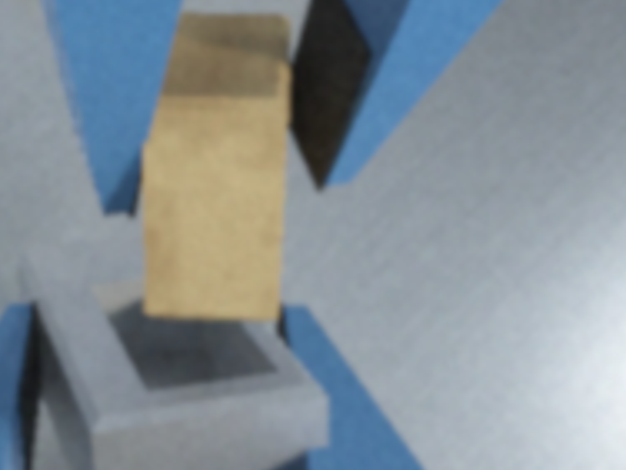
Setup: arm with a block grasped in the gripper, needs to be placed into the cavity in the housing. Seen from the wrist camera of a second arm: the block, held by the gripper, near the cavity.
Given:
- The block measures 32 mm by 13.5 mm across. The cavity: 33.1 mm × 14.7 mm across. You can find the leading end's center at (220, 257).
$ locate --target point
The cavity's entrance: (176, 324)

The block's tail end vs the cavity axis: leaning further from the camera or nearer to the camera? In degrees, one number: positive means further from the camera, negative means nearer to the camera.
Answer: -5
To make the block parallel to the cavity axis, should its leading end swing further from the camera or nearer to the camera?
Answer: nearer
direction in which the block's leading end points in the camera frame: [0.01, 0.88, 0.48]
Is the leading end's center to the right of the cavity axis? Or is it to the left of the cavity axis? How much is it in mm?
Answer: right, 5.4 mm
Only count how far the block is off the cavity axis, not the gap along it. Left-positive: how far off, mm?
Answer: -5.4 mm
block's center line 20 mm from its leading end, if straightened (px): (214, 79)
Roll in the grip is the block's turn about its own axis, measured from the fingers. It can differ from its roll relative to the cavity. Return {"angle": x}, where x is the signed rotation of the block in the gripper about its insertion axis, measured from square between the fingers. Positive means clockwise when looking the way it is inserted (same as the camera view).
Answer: {"angle": 24}
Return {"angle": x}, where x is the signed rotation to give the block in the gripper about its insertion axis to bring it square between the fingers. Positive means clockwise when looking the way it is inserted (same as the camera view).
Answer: {"angle": -24}
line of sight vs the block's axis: 65°
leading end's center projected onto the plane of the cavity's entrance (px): (223, 333)
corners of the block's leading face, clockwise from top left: (180, 203), (276, 206), (268, 322), (154, 317)
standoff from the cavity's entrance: 9.3 mm
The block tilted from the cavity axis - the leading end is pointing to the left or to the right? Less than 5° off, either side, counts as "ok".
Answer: ok
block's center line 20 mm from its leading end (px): (223, 83)
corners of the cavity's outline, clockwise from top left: (88, 285), (199, 270), (280, 372), (146, 392)
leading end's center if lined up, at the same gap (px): (172, 250)
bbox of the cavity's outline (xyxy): [88, 270, 280, 392]
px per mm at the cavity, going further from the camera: 3.3
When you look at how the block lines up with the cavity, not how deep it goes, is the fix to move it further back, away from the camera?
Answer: Yes
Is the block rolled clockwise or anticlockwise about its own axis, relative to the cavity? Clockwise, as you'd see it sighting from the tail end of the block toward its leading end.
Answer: clockwise
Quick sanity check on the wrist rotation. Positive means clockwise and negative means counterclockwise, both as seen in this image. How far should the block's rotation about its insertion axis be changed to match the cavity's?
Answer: -19°
